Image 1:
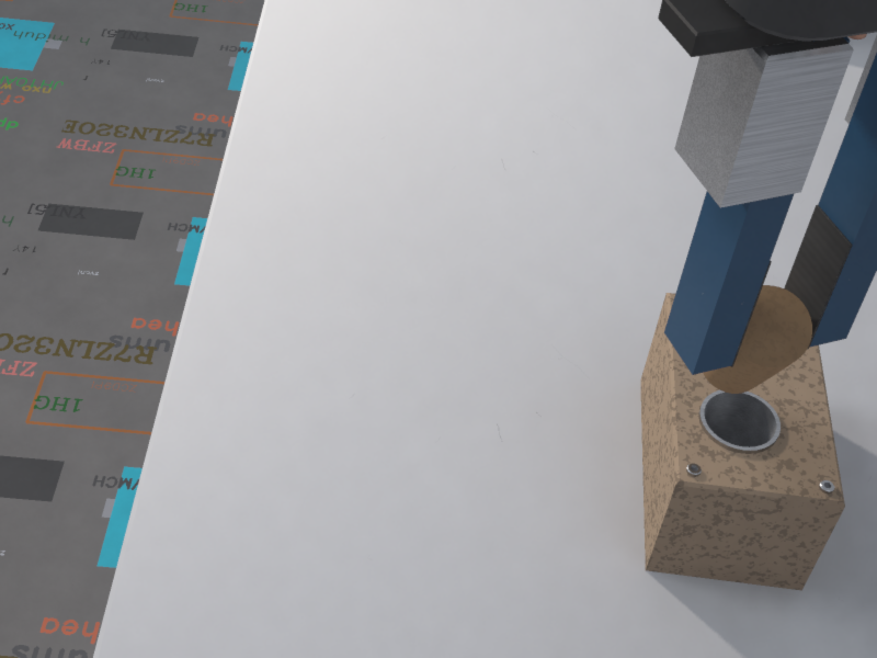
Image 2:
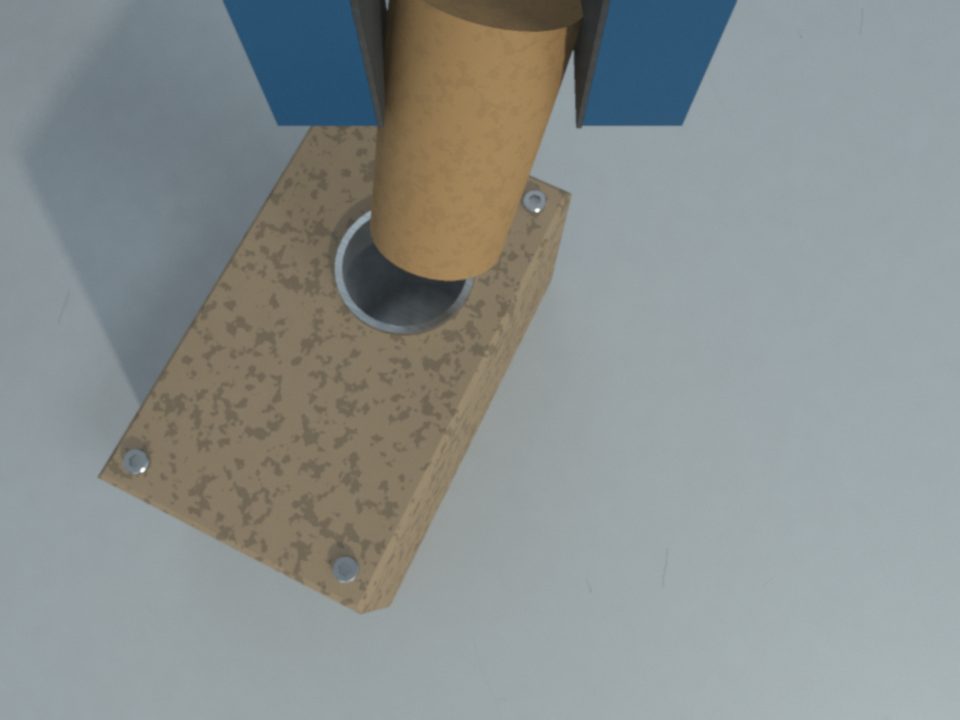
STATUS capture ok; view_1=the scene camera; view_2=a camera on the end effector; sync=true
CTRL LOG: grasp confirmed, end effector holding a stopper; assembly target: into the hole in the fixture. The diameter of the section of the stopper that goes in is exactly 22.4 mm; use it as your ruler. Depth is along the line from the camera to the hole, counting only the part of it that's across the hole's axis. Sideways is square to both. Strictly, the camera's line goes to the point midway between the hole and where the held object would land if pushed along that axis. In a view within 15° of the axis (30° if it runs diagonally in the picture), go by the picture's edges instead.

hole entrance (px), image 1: [740, 418]
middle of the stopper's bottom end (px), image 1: [733, 360]
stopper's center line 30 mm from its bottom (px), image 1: [760, 334]
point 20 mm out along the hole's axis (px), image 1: [756, 376]
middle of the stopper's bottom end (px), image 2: [437, 233]
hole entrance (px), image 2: [405, 265]
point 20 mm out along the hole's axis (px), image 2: [394, 219]
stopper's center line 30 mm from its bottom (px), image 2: [475, 52]
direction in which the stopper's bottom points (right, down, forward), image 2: [-0.20, 0.65, 0.73]
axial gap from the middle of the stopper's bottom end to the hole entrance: 24.6 mm
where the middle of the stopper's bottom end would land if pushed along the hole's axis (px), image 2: [443, 289]
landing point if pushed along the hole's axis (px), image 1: [713, 413]

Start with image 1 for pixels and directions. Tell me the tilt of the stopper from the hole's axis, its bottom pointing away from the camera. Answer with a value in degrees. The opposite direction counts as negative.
27

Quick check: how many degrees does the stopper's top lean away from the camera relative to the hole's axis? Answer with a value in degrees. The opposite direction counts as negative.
-27

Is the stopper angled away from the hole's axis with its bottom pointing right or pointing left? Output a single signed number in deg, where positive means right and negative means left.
-9

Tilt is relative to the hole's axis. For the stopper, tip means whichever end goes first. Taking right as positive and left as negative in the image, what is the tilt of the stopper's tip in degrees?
-9°

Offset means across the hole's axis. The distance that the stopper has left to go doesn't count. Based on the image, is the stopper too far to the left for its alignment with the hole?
Yes

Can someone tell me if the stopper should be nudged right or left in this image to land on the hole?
It should be nudged right.
